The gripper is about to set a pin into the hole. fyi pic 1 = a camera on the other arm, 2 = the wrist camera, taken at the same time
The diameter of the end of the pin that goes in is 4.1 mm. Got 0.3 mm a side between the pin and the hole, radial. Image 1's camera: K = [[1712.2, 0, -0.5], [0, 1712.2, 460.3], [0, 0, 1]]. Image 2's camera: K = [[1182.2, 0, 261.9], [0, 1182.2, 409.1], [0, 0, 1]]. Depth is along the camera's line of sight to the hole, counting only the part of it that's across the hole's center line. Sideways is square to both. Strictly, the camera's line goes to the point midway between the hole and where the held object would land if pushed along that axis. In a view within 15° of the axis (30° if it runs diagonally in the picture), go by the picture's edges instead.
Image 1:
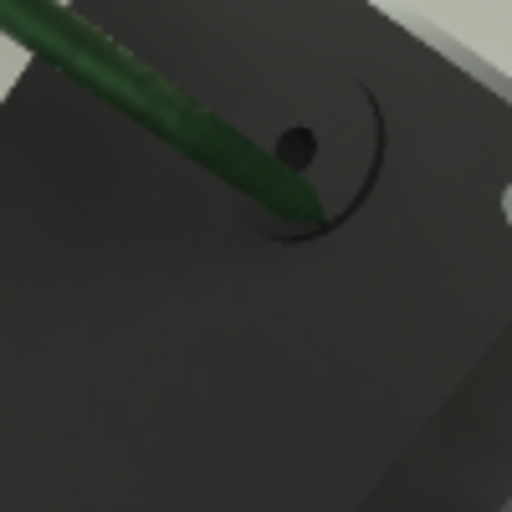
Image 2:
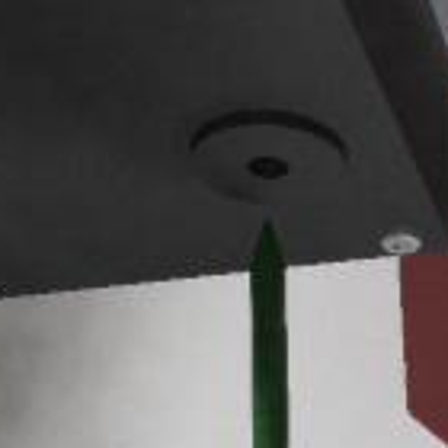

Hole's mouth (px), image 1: (294, 150)
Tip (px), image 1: (324, 221)
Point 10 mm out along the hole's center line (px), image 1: (241, 120)
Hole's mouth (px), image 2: (268, 167)
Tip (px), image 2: (266, 219)
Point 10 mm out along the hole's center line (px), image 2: (263, 250)
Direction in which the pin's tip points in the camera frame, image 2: [-0.02, -0.94, 0.33]
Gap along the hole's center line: 1.6 mm
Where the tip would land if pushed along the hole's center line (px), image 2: (267, 207)
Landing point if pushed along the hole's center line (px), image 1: (332, 225)
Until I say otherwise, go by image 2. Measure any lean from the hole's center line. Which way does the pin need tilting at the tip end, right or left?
Right
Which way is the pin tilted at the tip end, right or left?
Left
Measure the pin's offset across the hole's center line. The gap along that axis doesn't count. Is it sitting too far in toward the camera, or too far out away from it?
Too far out away from it
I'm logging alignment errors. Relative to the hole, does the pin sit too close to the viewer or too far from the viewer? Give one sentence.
It sits too far from the viewer.
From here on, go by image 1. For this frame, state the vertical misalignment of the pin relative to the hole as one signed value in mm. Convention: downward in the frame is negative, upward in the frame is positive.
-4.4 mm
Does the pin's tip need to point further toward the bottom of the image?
No
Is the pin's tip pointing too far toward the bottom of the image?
Yes
